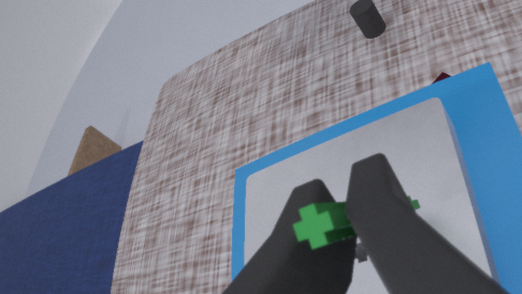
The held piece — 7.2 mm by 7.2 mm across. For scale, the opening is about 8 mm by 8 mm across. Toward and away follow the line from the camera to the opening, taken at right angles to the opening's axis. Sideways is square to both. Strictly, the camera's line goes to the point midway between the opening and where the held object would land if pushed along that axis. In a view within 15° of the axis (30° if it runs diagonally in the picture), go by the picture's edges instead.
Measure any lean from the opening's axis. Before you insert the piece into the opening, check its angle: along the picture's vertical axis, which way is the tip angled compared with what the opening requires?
Up
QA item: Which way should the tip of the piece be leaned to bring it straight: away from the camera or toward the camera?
The tip should be leaned 24° toward the camera.
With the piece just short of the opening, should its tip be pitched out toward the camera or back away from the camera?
Out toward the camera
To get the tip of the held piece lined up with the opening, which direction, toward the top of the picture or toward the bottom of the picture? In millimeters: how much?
down, 23 mm
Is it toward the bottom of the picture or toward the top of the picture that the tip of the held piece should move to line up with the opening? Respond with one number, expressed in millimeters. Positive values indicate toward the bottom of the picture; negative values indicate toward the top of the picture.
+23
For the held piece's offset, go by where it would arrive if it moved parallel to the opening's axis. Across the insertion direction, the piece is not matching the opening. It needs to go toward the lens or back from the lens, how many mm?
Back from the lens, 9 mm.
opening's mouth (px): (361, 252)
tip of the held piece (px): (409, 207)
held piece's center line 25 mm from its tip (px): (390, 211)
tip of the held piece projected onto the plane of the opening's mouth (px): (417, 216)
